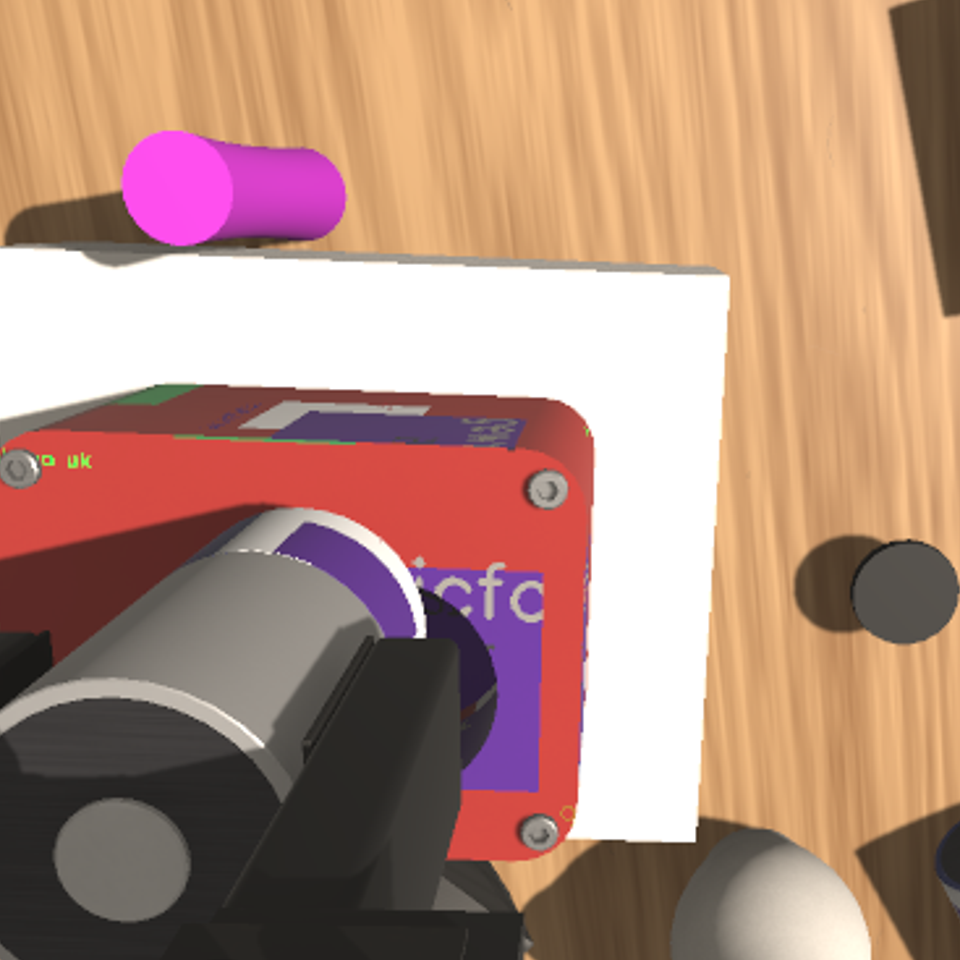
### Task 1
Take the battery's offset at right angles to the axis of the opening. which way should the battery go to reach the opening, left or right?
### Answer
right

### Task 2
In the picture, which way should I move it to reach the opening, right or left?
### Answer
right

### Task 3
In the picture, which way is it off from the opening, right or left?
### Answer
left

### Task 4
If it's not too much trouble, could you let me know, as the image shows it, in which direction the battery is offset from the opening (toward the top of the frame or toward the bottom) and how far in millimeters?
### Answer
Toward the top of the frame, 13.8 mm

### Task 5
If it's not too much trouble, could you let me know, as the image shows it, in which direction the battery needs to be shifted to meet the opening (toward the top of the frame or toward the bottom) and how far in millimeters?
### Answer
Toward the bottom of the frame, 13.8 mm
